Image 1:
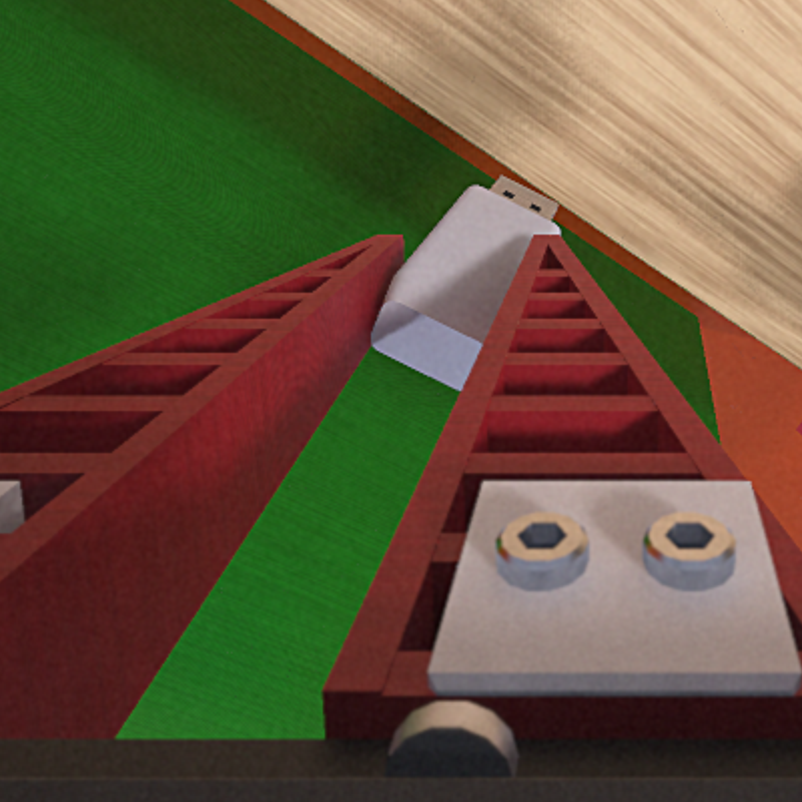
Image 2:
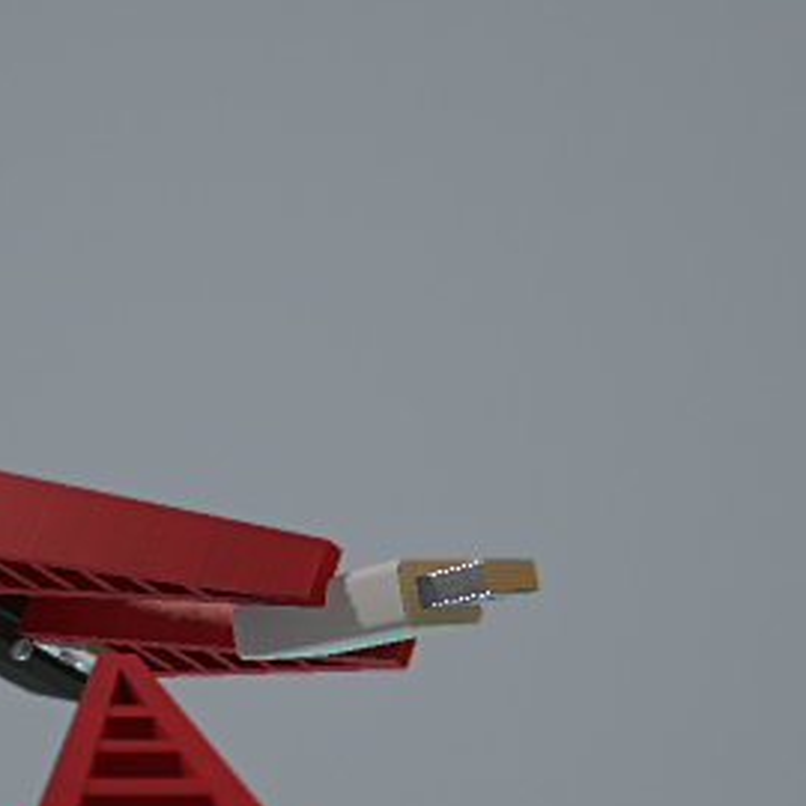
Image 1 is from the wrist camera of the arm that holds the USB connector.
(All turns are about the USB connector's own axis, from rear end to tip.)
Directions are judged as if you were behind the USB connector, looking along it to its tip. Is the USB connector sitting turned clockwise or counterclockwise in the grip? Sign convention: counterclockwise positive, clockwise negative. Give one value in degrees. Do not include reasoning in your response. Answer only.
-25
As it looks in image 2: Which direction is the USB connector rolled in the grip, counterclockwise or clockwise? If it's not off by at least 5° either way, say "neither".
counterclockwise
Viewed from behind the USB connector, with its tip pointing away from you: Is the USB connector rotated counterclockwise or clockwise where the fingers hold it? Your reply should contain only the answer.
clockwise
